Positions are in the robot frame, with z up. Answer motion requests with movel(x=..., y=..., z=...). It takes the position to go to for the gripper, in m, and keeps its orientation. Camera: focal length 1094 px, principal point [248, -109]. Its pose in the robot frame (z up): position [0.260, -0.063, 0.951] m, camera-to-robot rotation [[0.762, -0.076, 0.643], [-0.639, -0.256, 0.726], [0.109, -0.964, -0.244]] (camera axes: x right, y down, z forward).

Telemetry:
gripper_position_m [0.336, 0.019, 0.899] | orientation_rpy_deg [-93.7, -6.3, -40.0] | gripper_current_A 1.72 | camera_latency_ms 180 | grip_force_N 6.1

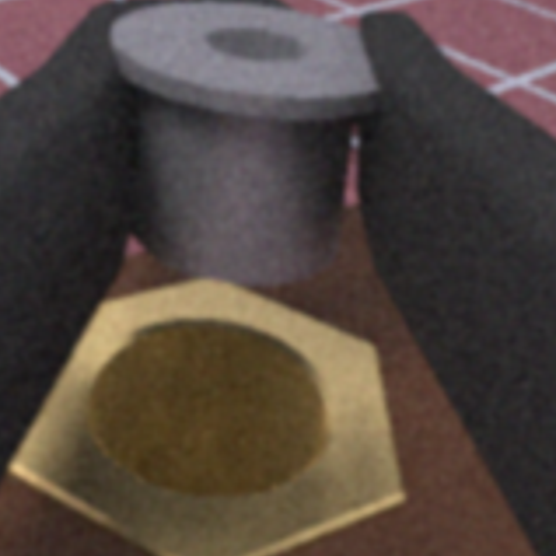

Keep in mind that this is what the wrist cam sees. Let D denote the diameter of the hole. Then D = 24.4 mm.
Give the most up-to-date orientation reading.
[-93.7, -6.3, -40.0]

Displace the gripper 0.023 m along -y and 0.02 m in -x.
movel(x=0.316, y=-0.004, z=0.899)
